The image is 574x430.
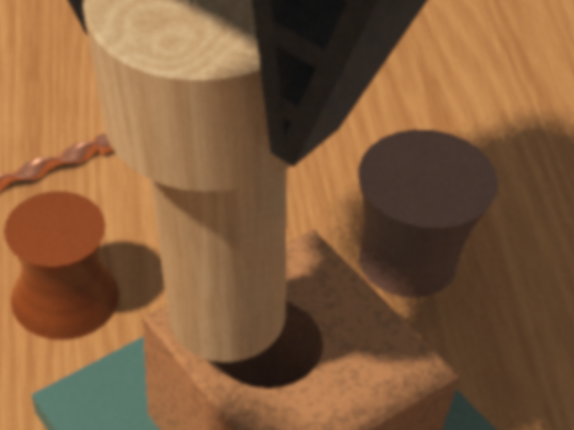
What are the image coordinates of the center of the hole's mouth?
(266, 342)
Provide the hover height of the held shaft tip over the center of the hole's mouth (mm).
10 mm
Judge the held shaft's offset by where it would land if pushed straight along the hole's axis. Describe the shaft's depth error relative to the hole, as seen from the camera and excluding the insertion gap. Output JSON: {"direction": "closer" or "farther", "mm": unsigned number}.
{"direction": "closer", "mm": 2}
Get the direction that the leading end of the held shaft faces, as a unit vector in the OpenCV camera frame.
[0.09, 0.54, 0.84]
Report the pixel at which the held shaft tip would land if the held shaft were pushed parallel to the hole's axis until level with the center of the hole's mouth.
(225, 347)
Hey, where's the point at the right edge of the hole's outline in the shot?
(323, 345)
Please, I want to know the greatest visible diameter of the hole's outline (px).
114 px
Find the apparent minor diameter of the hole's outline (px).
90 px
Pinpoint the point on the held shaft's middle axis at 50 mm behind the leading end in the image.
(213, 98)
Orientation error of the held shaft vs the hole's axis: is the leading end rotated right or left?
right
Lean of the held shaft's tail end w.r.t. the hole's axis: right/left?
left
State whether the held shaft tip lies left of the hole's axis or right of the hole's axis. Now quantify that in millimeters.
left, 7 mm
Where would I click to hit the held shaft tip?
(227, 313)
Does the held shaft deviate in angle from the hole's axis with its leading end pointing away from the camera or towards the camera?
away
